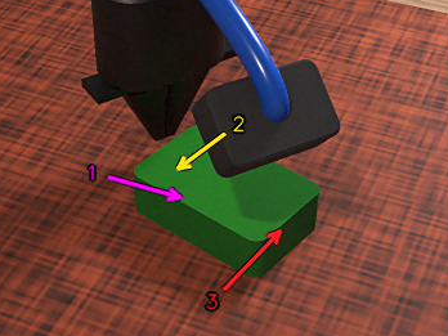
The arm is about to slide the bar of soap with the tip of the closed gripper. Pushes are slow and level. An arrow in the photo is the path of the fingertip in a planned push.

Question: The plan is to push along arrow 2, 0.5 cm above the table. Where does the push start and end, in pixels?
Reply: From (224, 134) to (178, 168)

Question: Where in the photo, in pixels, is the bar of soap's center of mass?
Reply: (225, 198)

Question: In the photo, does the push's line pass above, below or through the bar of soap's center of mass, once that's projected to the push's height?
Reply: Above it

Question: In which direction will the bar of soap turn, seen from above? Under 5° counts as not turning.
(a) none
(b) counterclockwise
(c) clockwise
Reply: b
